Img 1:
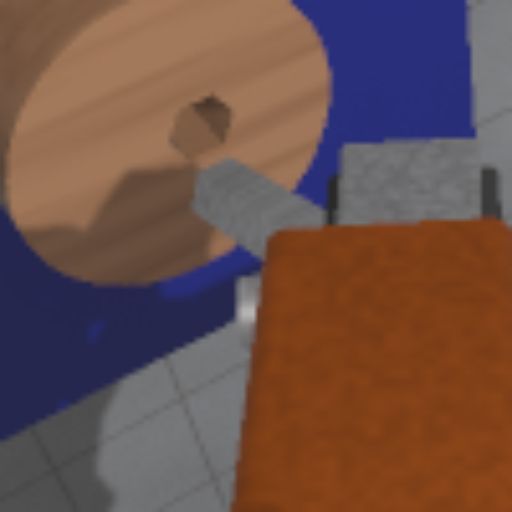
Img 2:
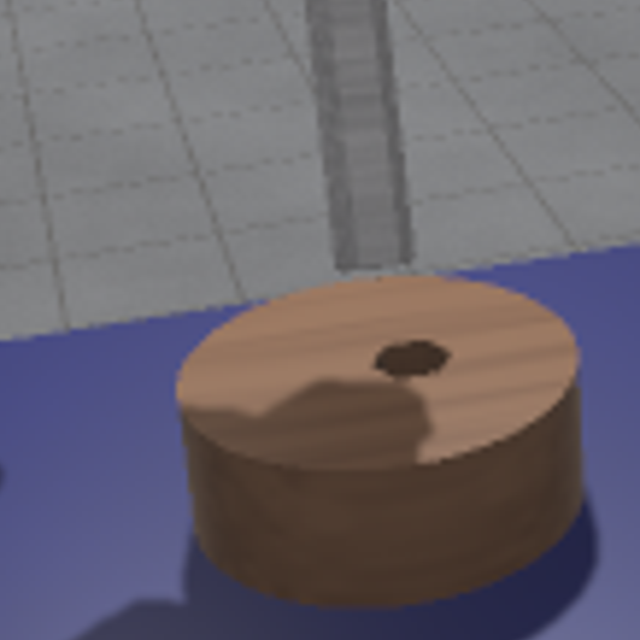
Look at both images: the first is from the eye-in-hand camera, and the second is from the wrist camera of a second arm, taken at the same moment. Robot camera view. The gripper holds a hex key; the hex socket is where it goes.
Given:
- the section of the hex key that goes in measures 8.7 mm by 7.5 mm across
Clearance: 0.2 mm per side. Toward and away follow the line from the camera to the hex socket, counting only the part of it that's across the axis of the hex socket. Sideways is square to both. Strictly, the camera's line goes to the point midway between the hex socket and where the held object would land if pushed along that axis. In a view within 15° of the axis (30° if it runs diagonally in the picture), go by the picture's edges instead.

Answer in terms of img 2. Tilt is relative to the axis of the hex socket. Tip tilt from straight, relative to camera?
22° toward the camera.
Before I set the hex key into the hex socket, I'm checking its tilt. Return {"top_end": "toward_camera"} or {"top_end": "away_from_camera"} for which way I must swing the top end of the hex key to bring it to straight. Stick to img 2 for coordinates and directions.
{"top_end": "toward_camera"}
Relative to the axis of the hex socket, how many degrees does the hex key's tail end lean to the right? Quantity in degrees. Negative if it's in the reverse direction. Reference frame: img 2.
-2
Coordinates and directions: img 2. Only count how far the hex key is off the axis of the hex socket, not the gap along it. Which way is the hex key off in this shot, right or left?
It's off to the left.
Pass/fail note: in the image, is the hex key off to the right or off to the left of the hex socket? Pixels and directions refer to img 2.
Off to the left
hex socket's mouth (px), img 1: (201, 127)
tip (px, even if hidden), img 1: (222, 192)
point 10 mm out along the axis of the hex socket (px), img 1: (239, 172)
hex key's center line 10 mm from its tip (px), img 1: (257, 214)
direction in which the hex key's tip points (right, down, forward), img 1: [-0.49, -0.31, 0.82]
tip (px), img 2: (375, 267)
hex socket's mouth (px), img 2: (411, 358)
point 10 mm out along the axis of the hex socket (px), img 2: (405, 276)
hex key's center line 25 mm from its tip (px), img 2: (349, 33)
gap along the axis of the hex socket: 12 mm
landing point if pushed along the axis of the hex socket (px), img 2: (384, 364)
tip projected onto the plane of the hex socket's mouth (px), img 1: (179, 139)
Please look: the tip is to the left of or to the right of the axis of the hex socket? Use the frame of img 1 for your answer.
left
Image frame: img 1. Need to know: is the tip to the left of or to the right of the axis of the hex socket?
left
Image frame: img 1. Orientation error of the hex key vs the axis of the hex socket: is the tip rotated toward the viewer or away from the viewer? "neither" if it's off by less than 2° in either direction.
away
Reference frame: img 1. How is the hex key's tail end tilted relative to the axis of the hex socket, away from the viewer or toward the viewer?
toward
